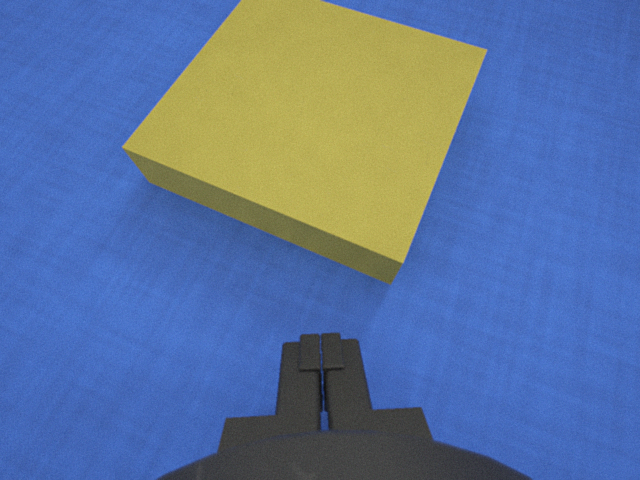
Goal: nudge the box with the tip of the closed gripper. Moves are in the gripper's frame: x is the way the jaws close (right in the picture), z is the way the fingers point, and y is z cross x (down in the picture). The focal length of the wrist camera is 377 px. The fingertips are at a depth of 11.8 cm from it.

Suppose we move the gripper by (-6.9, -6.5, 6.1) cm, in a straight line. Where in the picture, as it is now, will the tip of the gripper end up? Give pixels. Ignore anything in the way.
(138, 132)

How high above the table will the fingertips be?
1.4 cm

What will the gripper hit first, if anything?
The box

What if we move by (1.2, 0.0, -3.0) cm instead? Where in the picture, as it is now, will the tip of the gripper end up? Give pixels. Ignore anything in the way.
(373, 430)

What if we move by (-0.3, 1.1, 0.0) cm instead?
(312, 383)
